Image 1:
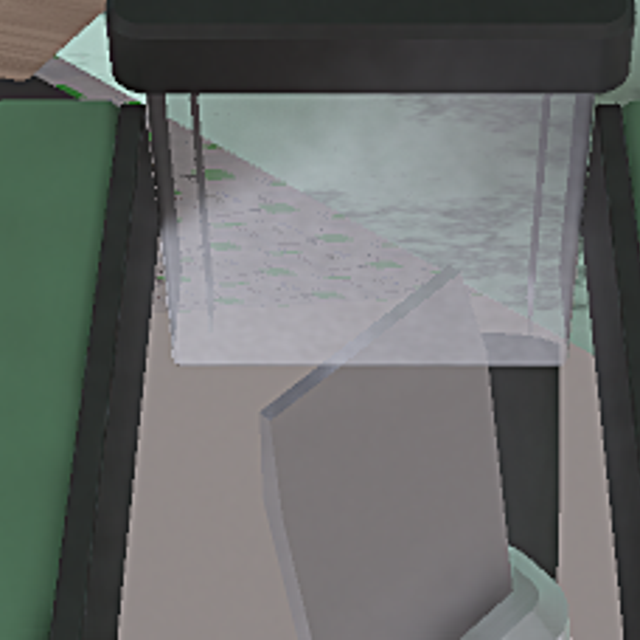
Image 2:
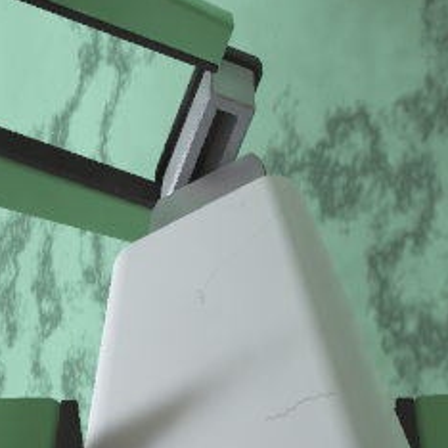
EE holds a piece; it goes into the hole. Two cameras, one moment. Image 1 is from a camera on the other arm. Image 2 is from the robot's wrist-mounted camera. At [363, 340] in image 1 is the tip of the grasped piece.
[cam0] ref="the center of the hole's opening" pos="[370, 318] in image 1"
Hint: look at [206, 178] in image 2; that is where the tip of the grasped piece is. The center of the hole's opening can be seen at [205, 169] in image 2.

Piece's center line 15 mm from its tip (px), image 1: [389, 490]
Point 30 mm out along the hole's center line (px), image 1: [370, 607]
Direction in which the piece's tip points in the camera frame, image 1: [-0.11, -0.76, -0.64]
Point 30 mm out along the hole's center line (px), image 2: [200, 244]
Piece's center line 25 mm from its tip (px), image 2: [211, 222]
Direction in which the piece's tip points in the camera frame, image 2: [-0.05, -0.30, 0.95]
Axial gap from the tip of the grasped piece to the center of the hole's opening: 2.5 mm
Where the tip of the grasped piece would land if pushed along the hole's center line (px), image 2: [206, 173]
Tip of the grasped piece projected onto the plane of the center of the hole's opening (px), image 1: [363, 312]

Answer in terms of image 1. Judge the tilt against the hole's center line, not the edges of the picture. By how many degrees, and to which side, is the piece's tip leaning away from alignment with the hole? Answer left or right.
6 degrees, left

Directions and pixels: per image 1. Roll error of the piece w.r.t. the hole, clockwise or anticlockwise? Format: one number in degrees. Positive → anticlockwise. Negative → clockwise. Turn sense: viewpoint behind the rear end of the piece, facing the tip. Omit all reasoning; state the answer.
-41

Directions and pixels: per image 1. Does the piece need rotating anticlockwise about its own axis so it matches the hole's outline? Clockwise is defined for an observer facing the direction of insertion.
Yes

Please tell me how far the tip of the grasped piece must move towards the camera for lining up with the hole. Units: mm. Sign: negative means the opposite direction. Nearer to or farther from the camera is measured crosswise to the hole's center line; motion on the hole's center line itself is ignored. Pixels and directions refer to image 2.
0.5

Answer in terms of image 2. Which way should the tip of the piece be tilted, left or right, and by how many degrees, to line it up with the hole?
Right, 2 degrees

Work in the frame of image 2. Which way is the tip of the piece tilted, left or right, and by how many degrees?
Left, 2 degrees
